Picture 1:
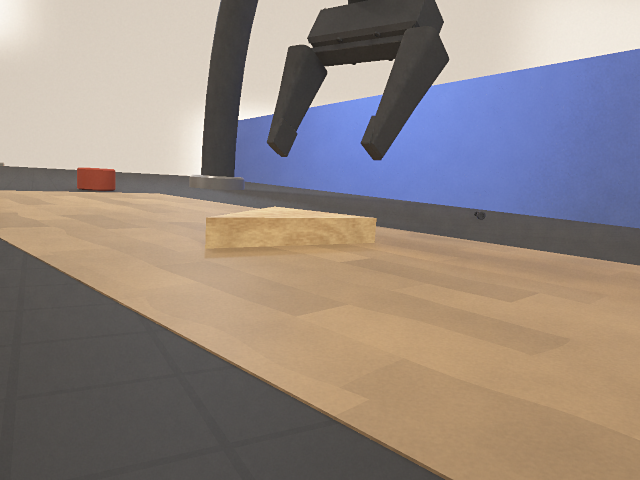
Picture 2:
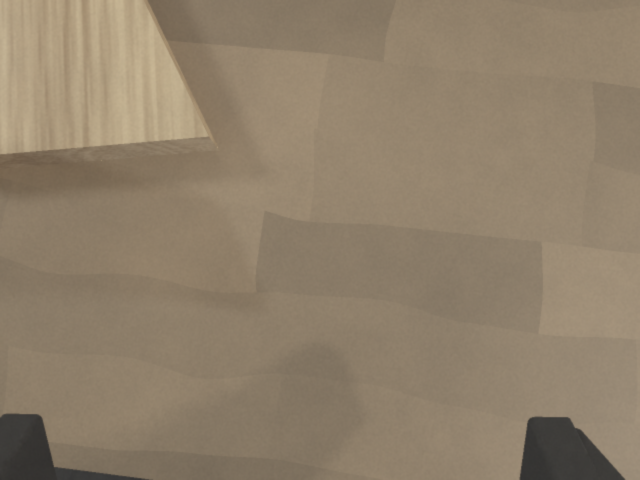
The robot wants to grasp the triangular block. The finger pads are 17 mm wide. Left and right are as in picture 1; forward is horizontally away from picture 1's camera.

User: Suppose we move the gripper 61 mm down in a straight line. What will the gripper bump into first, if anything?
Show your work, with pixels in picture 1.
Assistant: Path of the gripper's tip: [320, 150] to [315, 236]
Height above the table: 50 mm to -12 mm
After 45 mm, a finger hits the table at [374, 227].
Answer: The table
